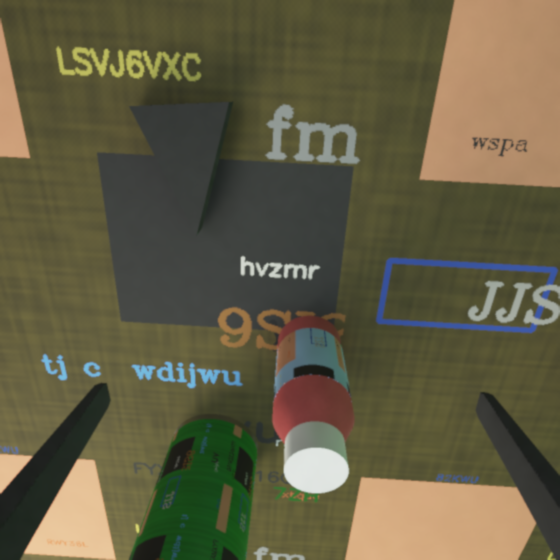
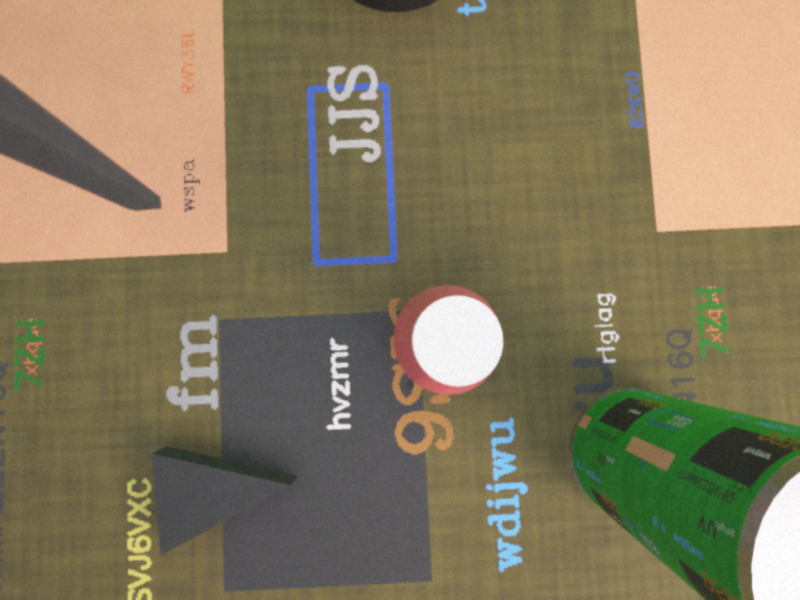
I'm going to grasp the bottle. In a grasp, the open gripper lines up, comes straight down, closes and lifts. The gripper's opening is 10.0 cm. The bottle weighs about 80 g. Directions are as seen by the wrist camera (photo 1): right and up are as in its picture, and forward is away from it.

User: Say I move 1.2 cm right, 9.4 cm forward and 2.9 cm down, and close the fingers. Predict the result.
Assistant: It's held firmly, and lifts cleanly.

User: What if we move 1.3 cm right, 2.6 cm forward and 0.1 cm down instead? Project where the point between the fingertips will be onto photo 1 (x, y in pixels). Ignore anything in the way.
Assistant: (326, 376)

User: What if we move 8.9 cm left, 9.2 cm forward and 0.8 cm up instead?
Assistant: (110, 325)

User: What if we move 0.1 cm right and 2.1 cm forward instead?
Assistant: (292, 376)

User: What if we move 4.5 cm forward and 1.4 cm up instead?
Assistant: (287, 325)

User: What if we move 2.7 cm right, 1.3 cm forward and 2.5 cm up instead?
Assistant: (377, 302)

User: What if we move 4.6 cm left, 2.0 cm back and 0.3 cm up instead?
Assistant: (82, 408)

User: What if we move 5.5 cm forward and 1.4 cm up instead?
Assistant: (287, 323)

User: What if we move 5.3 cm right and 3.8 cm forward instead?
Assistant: (432, 365)
